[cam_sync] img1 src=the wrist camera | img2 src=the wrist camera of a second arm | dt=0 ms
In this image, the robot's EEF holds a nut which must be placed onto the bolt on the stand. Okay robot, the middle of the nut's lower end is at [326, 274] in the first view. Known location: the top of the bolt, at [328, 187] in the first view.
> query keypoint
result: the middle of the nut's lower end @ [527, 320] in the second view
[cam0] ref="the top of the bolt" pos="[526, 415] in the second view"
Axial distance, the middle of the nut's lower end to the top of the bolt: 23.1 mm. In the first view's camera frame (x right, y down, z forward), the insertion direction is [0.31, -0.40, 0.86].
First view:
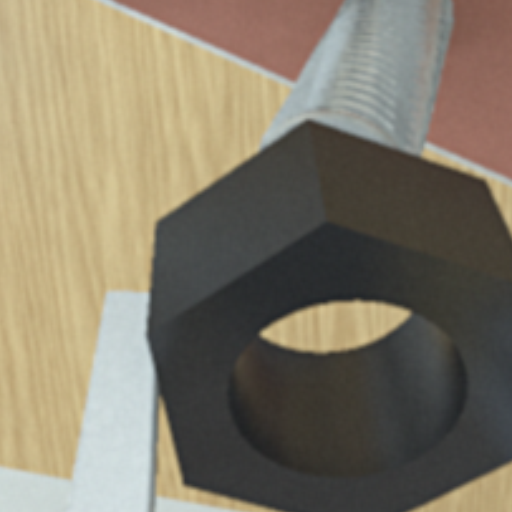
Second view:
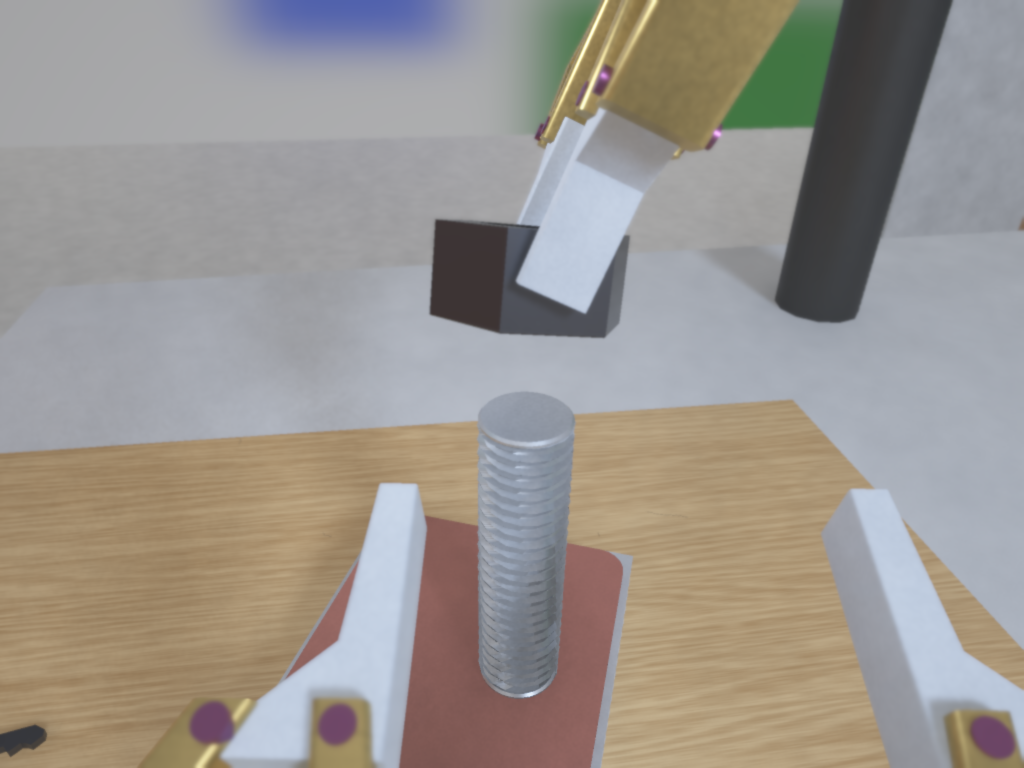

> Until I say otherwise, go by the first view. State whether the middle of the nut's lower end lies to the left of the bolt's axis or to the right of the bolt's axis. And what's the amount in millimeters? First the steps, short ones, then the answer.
Leading end at [326, 274], bolt at [328, 187]
Gap along the axis ≈ 23.1 mm
Pushed straight on, it lands at [355, 191]
Its miss has a component of 25.9 px right
Scale that way ≈ 7.08 px/mm
Offset = 25.9 / 7.08 = 3.7 mm
Answer: 3.7 mm right

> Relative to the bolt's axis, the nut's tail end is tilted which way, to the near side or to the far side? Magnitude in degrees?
1° to the far side

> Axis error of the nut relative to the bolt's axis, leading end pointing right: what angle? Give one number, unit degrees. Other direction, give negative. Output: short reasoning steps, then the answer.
Leading end at [326, 274]
20 mm back along its center line: [346, 392]
If it were straight, that would be at [292, 373]
The difference has a component of 58.2 px right
At about 9.81 px/mm, that's 58.2 / 9.81 = 5.9 mm
Its tail end leans asin(5.9 / 20) = 17° that way, so its leading end points left
Answer: -17

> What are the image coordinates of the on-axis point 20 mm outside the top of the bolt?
[301, 256]

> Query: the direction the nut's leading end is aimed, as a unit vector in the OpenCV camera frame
[0.02, -0.51, 0.86]

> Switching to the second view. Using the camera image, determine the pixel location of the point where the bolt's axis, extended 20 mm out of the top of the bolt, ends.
[528, 340]

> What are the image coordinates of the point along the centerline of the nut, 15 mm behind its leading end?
[534, 252]

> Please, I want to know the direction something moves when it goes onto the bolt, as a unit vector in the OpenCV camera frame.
[-0.02, 0.86, 0.51]

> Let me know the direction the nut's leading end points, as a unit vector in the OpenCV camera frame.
[-0.09, 0.97, 0.24]

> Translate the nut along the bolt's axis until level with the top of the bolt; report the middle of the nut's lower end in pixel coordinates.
[524, 406]
